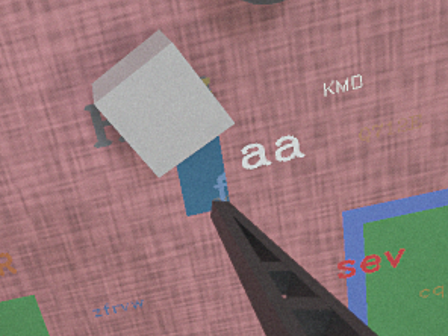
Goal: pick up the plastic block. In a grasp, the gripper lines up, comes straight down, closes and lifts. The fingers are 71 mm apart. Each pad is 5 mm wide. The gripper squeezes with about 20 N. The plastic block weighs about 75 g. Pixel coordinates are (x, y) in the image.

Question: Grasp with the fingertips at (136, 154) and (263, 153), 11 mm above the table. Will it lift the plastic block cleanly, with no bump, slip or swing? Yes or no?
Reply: No
